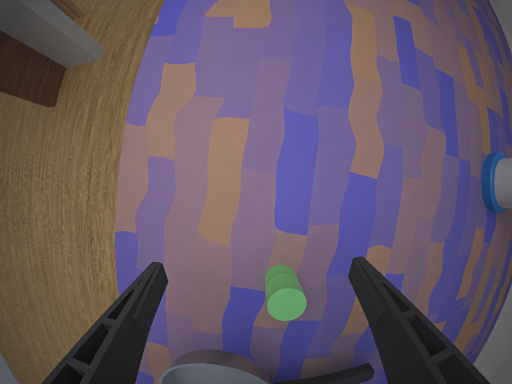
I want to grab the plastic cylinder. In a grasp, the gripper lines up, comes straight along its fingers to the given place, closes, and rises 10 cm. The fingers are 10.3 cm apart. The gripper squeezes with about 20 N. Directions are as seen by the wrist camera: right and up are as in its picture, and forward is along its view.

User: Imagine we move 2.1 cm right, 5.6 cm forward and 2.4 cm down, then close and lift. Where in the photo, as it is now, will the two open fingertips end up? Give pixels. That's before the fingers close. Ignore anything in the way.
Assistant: (219, 277) and (344, 271)

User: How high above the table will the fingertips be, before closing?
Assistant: 3.1 cm

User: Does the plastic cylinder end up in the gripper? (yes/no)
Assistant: yes

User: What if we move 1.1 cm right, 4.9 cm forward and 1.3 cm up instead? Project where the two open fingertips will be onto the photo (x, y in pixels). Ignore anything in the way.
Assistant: (202, 235) and (338, 230)

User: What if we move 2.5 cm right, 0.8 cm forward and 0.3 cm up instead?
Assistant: (210, 265) and (380, 254)

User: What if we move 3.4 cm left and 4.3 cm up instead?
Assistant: (112, 195) and (293, 190)

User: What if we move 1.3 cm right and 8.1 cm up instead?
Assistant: (185, 125) and (369, 124)
